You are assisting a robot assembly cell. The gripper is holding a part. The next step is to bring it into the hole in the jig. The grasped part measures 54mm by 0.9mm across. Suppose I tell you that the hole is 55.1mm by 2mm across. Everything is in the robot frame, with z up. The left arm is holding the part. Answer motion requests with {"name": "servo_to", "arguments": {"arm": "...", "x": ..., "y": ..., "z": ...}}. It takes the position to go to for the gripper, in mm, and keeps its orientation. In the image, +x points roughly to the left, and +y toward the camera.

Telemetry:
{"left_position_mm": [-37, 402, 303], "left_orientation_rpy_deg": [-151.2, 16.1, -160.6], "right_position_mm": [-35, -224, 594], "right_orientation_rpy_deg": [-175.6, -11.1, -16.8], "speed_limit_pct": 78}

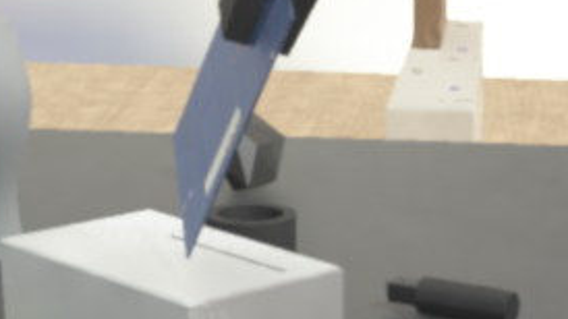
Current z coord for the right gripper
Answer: 594 mm
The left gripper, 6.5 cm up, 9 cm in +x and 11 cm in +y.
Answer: {"name": "servo_to", "arguments": {"arm": "left", "x": 53, "y": 512, "z": 368}}
